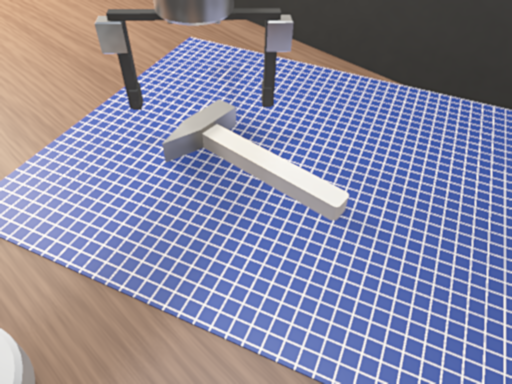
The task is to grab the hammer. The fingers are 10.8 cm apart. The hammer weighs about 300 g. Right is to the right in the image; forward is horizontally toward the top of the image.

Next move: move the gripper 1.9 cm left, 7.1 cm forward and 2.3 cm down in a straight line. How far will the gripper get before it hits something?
All the way
